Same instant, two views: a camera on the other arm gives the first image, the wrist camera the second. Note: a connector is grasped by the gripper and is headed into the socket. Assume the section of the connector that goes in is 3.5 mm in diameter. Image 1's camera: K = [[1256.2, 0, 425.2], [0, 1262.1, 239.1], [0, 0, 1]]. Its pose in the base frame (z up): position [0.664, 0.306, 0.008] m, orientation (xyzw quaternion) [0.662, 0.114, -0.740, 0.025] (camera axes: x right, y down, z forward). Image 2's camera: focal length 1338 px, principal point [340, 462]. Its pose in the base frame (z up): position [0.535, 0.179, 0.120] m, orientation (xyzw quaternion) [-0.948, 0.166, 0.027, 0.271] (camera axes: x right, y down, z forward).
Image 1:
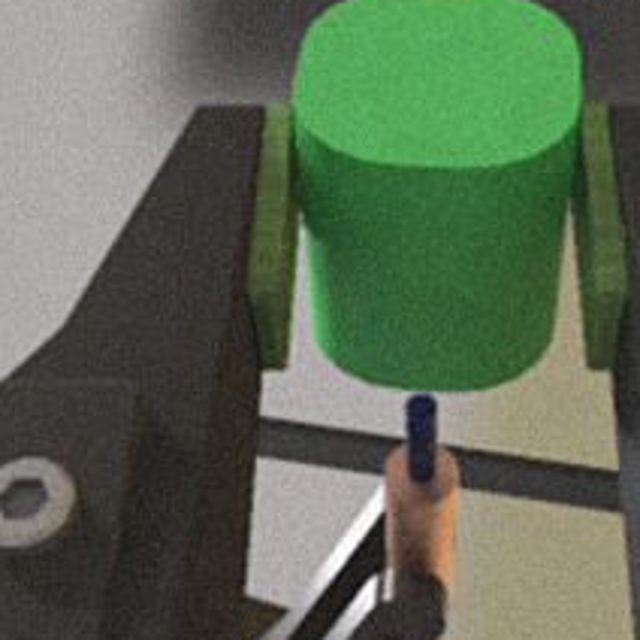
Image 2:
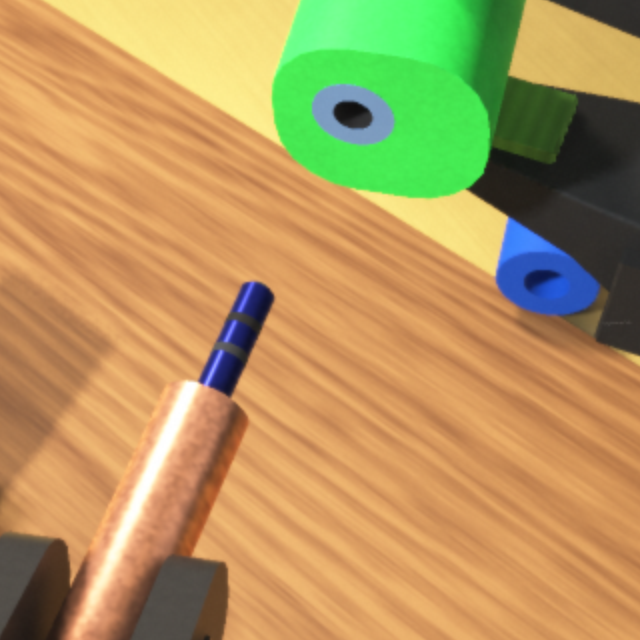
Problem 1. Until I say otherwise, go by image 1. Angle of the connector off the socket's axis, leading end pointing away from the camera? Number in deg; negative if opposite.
-6
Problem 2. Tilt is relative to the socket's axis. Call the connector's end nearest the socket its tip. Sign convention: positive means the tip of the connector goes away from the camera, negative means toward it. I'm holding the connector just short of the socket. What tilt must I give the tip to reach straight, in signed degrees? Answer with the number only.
6
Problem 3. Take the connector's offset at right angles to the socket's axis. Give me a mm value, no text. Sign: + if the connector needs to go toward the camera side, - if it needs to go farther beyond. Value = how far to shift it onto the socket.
3.8
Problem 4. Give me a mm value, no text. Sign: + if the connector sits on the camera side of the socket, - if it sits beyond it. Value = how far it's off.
-3.8
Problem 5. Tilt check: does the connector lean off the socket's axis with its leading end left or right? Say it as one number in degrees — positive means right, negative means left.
0
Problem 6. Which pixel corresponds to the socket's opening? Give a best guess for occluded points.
[420, 268]
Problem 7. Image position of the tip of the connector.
[421, 403]
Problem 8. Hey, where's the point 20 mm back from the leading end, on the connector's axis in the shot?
[421, 500]
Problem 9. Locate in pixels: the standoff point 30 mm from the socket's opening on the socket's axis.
[419, 472]
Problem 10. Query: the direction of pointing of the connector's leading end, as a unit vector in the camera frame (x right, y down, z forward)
[0.00, -0.66, -0.75]
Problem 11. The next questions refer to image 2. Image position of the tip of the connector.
[260, 288]
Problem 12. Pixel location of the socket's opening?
[353, 115]
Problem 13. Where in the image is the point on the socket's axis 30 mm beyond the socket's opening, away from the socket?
[280, 353]
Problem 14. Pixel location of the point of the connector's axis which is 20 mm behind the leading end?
[181, 462]
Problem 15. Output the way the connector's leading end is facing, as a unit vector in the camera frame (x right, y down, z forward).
[0.33, -0.84, 0.43]
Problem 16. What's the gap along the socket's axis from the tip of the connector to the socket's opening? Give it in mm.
23.2 mm
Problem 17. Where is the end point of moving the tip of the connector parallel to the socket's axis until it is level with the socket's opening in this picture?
[317, 109]
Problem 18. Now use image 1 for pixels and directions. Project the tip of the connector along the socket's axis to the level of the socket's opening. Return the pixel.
[423, 239]
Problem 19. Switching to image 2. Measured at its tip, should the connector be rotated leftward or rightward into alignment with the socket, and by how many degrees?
Leftward, 6°
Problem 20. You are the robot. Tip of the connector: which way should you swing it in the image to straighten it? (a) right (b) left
b
